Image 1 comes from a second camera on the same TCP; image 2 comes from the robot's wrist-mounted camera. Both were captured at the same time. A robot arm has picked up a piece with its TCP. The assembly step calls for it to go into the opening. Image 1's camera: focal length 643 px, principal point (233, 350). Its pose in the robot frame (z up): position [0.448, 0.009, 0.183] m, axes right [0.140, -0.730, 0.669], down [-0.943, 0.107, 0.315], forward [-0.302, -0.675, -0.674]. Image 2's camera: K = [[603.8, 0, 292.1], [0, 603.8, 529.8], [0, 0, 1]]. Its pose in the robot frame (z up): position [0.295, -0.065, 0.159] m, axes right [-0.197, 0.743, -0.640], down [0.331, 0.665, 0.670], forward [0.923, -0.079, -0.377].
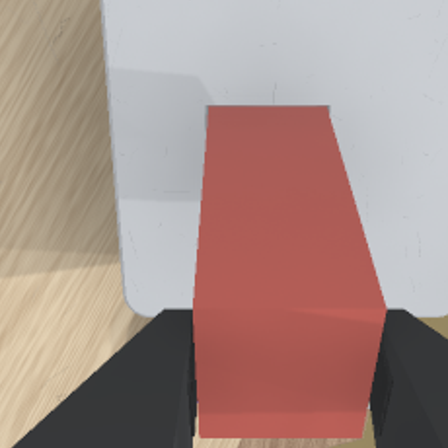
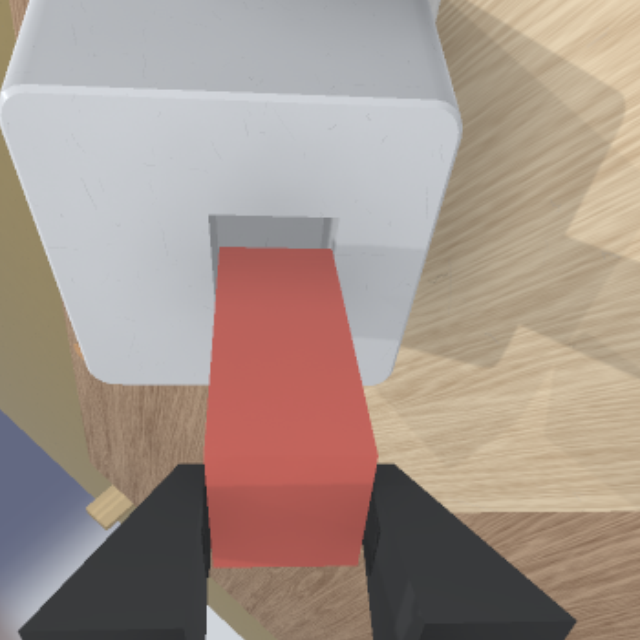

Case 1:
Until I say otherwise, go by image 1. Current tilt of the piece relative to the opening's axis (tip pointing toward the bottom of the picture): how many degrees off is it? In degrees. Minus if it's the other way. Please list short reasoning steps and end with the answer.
Tip at (265, 161)
50 mm back along its center line: (273, 255)
If it were straight, that would be at (276, 197)
The difference has a component of 59.7 px toward the bottom of the picture
At about 4.35 px/mm, that's 59.7 / 4.35 = 13.7 mm
Its back end leans asin(13.7 / 50) = 16° that way, so its tip points toward the top of the picture
Answer: -16
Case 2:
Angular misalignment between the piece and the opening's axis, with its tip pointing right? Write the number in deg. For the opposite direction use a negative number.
0
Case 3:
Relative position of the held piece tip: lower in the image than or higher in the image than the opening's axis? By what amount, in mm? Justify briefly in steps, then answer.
Tip at (265, 161), opening at (266, 169)
Gap along the axis ≈ 9.1 mm
Pushed straight in, it lands at (264, 157)
Its miss has a component of 12.6 px toward the top of the picture
Scale that way ≈ 3.37 px/mm
Offset = 12.6 / 3.37 = 3.7 mm
Answer: higher, 3.7 mm
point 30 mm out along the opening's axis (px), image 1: (271, 188)
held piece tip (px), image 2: (274, 301)
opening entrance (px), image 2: (272, 270)
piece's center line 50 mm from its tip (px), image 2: (281, 397)
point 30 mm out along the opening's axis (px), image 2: (275, 344)
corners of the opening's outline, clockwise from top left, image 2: (208, 214), (339, 217), (326, 317), (216, 315)
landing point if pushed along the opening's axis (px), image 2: (274, 280)
